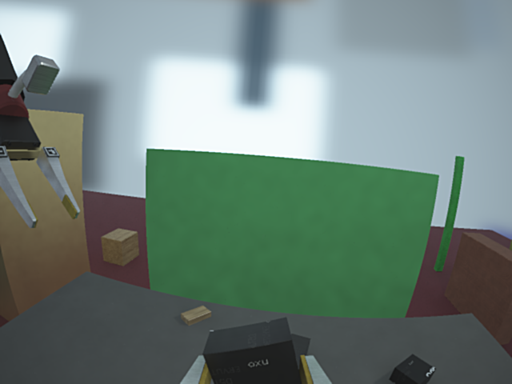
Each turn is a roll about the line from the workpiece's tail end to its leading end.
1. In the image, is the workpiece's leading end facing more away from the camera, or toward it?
away

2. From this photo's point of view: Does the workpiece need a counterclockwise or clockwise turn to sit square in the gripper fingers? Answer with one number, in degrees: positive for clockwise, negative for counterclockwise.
12.7
